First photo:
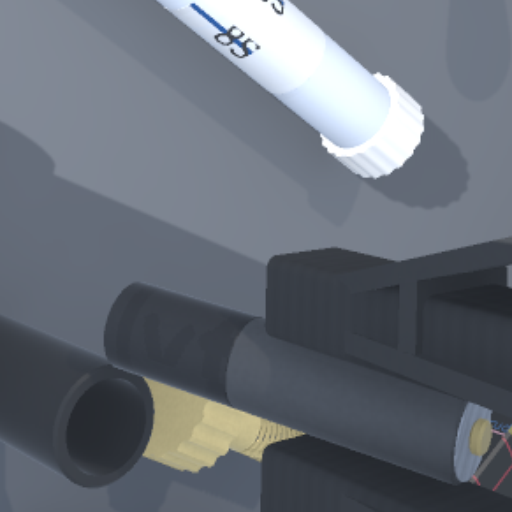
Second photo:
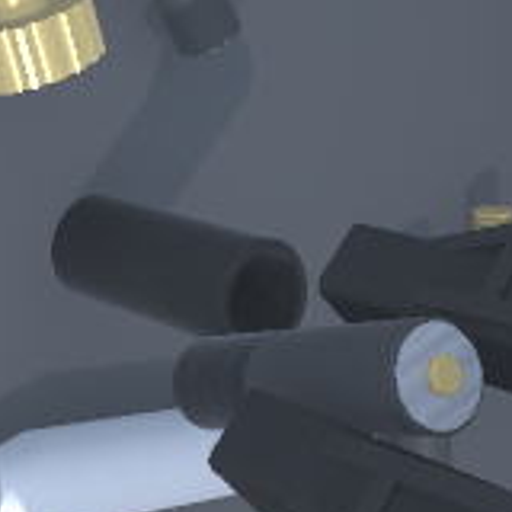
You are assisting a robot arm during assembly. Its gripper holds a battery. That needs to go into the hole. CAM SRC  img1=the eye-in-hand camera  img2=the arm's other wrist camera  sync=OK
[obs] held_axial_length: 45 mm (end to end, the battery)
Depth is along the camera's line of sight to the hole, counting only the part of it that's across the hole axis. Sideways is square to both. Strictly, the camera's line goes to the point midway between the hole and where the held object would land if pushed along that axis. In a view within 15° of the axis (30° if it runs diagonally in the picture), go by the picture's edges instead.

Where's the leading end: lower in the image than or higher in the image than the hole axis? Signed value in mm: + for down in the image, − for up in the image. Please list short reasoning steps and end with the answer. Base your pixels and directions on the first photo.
Leading end at [128, 323], hole at [107, 426]
Gap along the axis ≈ 1.7 mm
Pushed straight in, it lands at [120, 320]
Its miss has a component of 102.4 px up in the image
Scale that way ≈ 8.59 px/mm
Offset = 102.4 / 8.59 = 11.9 mm
Final answer: -11.9

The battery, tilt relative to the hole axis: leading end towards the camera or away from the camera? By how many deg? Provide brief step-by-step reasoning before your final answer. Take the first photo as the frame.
If it were straight, the battery would be seen about 38° from end-on
It's seen about 57° from end-on
Its back end leans 57 - 38 = 19° away from the camera, so its leading end points towards the camera
Final answer: towards, 19°
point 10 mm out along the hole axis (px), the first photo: [155, 450]
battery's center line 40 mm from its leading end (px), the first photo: [437, 423]
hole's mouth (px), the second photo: [265, 299]
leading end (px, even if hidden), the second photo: [211, 383]
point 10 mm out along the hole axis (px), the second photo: [321, 316]
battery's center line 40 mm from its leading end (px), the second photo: [413, 376]
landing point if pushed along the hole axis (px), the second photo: [202, 379]
